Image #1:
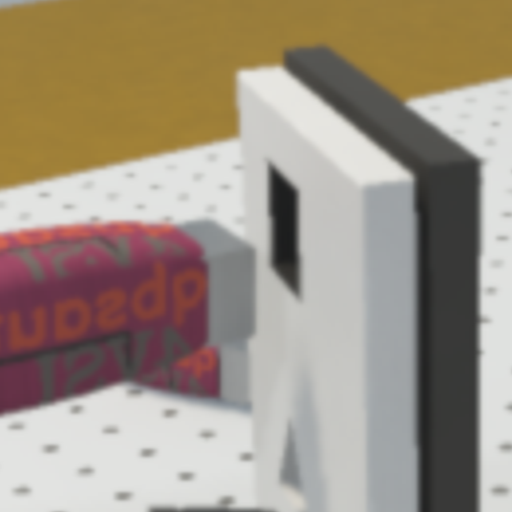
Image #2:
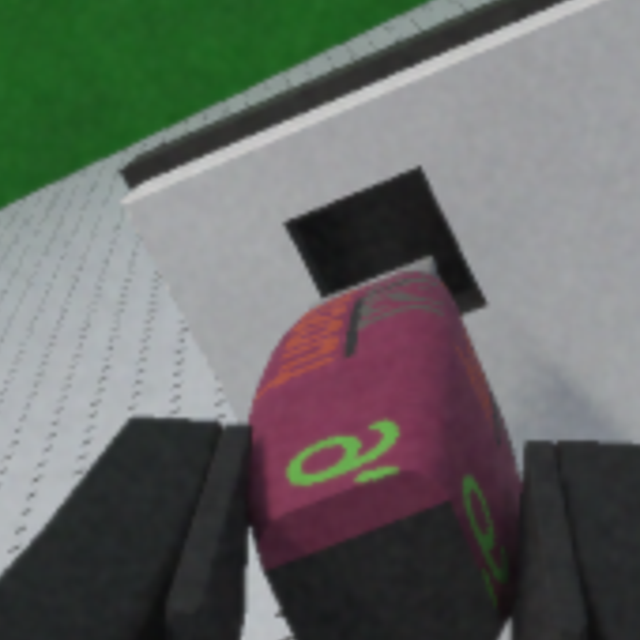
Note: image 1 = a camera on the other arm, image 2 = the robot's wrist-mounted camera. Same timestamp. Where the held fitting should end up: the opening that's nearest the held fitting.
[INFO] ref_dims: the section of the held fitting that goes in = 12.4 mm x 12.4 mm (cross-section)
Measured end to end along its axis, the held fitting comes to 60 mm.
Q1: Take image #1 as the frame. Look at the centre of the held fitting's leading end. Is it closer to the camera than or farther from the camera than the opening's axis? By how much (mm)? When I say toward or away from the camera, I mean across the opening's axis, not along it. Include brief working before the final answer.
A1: Image #1: tip at [234, 275], opening at [283, 229]
Image #2: tip at [395, 336], opening at [385, 263]
Let g be the gap along the axis, d the offset away from image #1's camera, and s the offset downward in image #1
s ≈ 5.2 mm
In image #1 it looks 7.0 mm out along the axis: 0.97 g + 0.24 d = 7.0
In image #2 it looks 5.2 mm out along the axis: 0.41 g + 0.89 d + 0.19 s = 5.2
Solving: g = 6.8 mm, d = 1.6 mm
Final answer: 1.6 mm farther

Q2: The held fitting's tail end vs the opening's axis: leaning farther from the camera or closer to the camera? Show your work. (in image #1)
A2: If it were straight, the held fitting would be seen about 78° from end-on
It's seen about 64° from end-on
Its tail end leans 78 - 64 = 14° closer to the camera, so its tip points farther from the camera
Final answer: Closer

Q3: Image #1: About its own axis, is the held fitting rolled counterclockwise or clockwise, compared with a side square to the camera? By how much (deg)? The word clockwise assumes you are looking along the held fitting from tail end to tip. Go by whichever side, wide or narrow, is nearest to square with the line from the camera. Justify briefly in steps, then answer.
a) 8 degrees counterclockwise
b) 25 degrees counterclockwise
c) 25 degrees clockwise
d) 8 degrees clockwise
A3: Across its tip, its midline runs from [234, 233] to [235, 317]
Square to the camera, that would run from [225, 231] to [244, 320]
So it's rolled about 25° clockwise
Final answer: c

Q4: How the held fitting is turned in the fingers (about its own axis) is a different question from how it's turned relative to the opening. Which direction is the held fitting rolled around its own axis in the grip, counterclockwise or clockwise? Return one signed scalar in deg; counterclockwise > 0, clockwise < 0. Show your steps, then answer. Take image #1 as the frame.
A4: Across its tip, its midline runs from [234, 233] to [235, 317]
Square in the fingers, that would run from [243, 243] to [226, 306]
So it's rolled about 26° counterclockwise
Final answer: +26

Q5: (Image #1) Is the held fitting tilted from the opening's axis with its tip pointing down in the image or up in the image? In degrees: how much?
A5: 4 degrees up

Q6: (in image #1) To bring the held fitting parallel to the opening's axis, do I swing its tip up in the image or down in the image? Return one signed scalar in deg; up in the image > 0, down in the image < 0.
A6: -4

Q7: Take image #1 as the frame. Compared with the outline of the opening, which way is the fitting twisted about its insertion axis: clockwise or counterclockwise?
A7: It's twisted clockwise.
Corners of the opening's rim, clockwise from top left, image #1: [268, 163], [296, 192], [300, 297], [271, 264]
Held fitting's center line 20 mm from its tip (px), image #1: [94, 304]
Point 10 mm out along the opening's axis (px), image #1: [209, 238]
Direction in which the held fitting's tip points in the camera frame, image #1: [0.89, -0.20, 0.41]
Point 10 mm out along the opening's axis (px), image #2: [360, 299]
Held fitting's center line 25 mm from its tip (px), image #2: [390, 419]
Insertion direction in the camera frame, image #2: [0.17, -0.35, 0.92]
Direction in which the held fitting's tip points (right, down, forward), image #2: [-0.05, -0.25, 0.97]
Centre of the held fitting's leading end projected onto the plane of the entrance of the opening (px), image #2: [411, 310]
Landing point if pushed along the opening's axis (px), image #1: [285, 269]

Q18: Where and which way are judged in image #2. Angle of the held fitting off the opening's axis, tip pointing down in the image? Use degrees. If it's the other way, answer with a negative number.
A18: +6

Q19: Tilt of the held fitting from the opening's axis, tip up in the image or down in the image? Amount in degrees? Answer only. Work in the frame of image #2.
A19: 6 degrees down

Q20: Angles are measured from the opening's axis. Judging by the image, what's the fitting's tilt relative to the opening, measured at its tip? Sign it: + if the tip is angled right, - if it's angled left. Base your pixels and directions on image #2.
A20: -12°

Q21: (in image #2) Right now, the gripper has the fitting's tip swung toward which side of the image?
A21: Left
